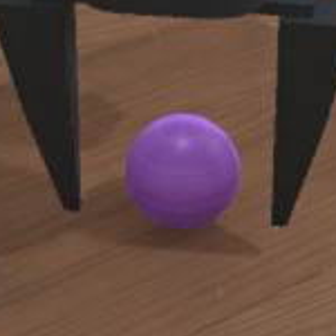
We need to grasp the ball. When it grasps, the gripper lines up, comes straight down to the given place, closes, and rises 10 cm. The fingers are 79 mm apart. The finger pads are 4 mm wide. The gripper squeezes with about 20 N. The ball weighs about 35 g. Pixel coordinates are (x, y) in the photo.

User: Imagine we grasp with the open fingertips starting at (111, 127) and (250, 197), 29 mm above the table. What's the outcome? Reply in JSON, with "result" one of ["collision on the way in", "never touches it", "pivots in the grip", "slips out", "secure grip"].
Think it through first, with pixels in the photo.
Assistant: Way in: clear.
The fingers overlap it by 20 mm from their tips.
Width at the pads: 46 mm
Once gripped, the pads press on it about 10° from head-on.
Weight: about 35 g
Center of mass: (182, 171), 1 mm horizontally from the middle of where it's gripped
The pads can hold that.
Answer: {"result": "secure grip"}
